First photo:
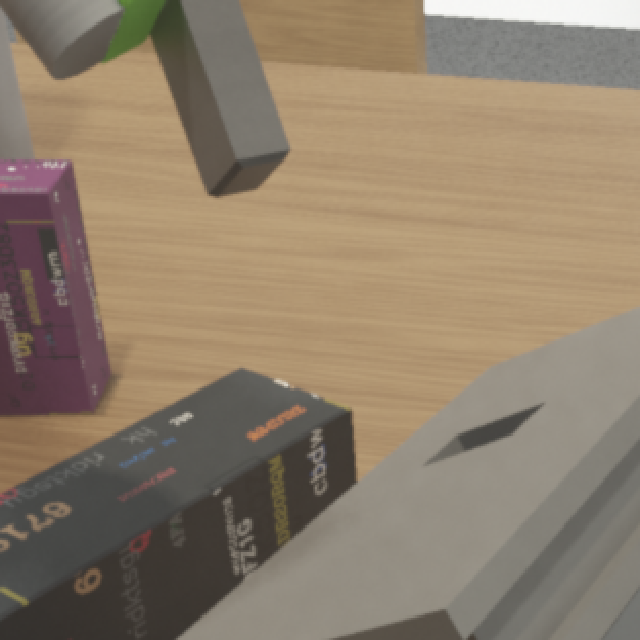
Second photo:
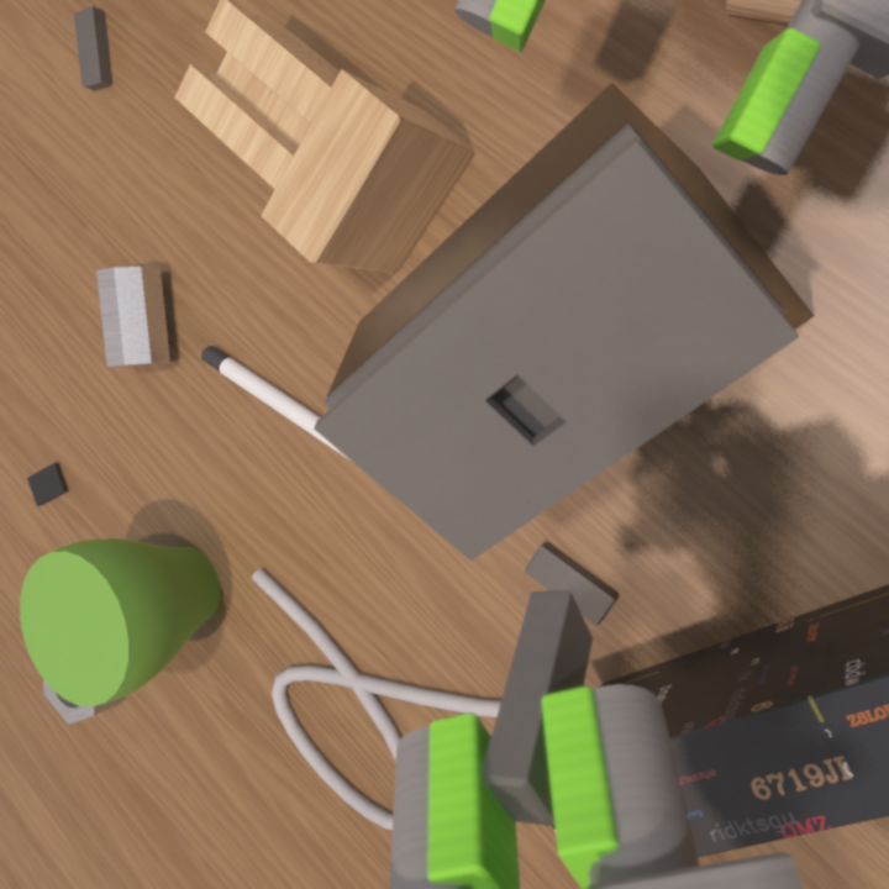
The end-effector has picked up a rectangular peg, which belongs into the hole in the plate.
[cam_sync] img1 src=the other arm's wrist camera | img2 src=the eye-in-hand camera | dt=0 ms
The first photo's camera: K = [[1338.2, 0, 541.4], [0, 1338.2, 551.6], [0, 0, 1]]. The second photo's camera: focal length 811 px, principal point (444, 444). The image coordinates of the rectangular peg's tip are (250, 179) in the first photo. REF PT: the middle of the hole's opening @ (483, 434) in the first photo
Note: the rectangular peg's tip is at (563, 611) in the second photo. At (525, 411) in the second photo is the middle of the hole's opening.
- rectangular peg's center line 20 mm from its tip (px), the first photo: (194, 20)
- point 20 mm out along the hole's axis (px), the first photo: (400, 287)
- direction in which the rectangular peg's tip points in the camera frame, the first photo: [0.32, 0.94, 0.09]
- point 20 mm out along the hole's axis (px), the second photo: (524, 467)
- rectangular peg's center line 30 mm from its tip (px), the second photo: (524, 777)
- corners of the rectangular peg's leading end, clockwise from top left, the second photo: (538, 591), (568, 590), (588, 631), (558, 631)
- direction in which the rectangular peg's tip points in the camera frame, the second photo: [0.29, -0.67, 0.68]
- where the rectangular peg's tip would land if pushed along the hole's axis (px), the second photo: (558, 480)
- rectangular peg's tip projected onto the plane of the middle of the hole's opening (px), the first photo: (407, 449)
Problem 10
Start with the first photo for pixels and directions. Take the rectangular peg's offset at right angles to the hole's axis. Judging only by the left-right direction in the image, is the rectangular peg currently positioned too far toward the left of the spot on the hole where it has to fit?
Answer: Yes
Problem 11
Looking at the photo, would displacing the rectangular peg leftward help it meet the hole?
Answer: No
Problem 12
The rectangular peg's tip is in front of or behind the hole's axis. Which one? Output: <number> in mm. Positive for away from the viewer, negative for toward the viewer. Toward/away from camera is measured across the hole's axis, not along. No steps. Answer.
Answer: 15.9
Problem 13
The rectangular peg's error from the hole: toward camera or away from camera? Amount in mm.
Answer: Away from camera, 15.9 mm.
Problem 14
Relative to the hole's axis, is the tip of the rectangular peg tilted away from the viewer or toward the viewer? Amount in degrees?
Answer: toward, 12 degrees
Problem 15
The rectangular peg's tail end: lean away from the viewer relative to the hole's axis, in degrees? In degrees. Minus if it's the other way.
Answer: 12
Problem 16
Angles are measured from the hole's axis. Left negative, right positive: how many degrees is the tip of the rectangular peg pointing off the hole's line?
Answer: -11°
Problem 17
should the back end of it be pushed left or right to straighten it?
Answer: left
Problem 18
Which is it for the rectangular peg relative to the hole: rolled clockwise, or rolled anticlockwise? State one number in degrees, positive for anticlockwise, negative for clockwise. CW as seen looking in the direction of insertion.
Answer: -23
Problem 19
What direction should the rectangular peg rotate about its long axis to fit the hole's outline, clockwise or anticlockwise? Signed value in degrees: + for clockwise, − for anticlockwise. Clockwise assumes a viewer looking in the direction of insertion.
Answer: -23
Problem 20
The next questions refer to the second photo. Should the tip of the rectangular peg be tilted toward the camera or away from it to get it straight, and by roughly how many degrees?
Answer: Away from the camera, 10°
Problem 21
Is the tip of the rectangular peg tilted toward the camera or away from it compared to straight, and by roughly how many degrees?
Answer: Toward the camera, 10°
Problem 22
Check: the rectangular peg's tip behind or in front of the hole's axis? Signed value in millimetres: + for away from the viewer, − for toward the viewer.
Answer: 17.1
